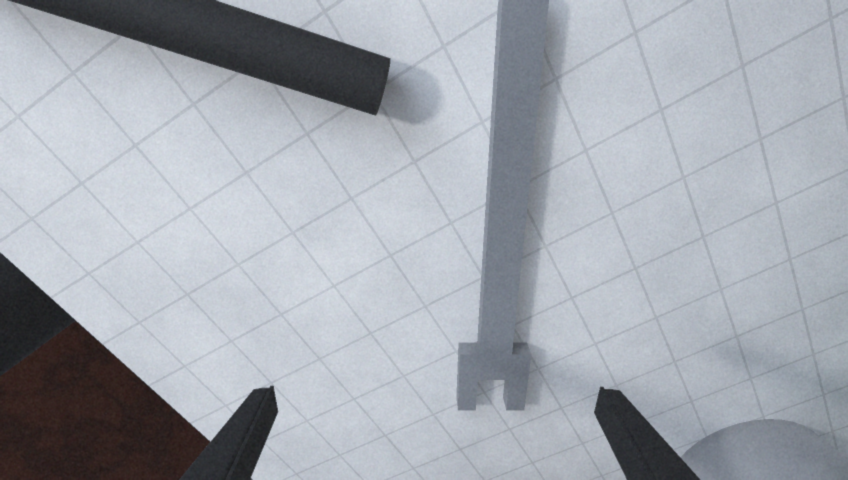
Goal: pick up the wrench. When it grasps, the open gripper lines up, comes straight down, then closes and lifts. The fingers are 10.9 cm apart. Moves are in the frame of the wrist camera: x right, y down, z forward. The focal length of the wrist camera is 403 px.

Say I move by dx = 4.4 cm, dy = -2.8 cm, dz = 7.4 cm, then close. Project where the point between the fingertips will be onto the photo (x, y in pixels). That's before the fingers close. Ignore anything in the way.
[515, 290]

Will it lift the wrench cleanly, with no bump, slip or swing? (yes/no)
yes
